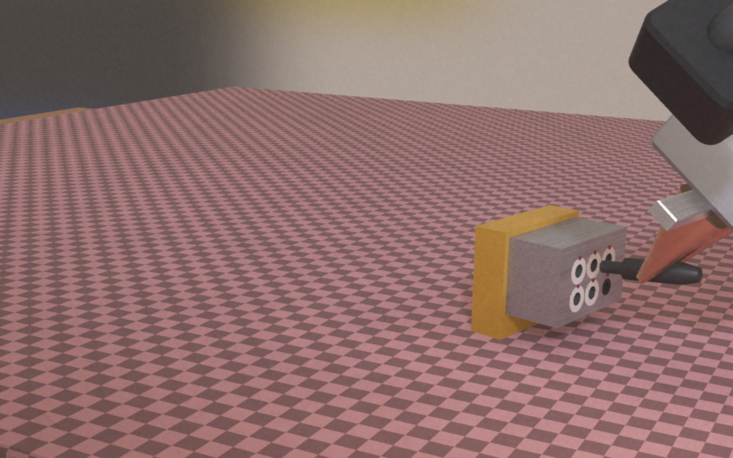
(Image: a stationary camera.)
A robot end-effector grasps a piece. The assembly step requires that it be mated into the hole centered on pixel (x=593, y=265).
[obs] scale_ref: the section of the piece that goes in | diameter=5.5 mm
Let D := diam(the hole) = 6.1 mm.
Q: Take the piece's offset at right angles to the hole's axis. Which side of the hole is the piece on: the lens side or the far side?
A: the lens side

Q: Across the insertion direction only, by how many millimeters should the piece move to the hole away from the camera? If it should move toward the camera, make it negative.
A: +5 mm

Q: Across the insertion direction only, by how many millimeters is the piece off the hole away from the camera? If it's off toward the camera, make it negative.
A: -5 mm

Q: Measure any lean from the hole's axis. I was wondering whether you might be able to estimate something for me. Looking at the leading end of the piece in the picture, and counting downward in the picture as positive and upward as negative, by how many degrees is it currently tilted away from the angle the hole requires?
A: +7°

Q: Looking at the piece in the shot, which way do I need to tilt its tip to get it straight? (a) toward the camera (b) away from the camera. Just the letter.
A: b

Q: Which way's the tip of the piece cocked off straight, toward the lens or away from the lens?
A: Toward
